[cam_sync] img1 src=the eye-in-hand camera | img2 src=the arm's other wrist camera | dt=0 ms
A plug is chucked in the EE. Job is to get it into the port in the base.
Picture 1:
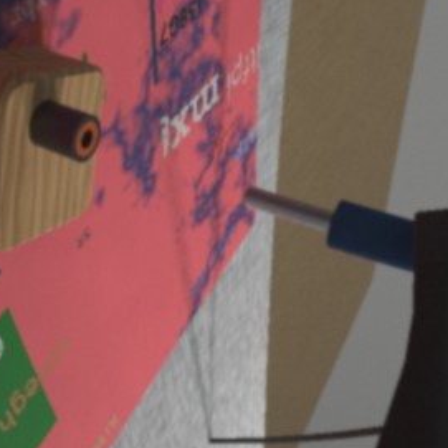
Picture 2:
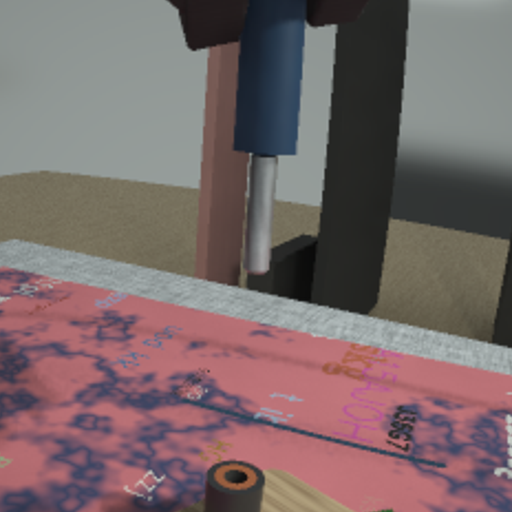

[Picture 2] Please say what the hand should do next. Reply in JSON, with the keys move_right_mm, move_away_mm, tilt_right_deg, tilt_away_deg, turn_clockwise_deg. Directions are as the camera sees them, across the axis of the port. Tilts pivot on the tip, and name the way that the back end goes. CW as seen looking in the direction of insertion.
{"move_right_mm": 0.0, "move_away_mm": 0.0, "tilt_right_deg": 0, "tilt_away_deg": 0, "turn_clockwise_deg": 0}

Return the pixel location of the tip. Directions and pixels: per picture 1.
[245, 194]

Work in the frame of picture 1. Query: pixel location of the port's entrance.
[86, 139]

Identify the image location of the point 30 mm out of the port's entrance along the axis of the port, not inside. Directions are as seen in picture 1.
[211, 183]

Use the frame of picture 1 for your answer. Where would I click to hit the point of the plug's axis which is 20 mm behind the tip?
[345, 226]

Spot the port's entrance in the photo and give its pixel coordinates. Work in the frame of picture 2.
[235, 476]

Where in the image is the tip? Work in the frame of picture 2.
[255, 271]

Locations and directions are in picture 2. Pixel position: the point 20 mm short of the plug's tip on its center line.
[265, 138]

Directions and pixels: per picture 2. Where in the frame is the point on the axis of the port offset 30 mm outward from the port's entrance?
[251, 317]

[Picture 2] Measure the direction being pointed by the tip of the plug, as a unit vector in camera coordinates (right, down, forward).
[-0.06, 0.95, 0.30]

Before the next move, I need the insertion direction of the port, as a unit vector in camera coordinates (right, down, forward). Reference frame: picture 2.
[-0.06, 0.95, 0.30]

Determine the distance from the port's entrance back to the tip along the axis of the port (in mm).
37.4

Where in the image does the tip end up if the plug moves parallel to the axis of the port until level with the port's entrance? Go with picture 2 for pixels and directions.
[235, 476]

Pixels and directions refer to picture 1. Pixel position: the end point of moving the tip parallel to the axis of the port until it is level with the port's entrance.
[86, 139]
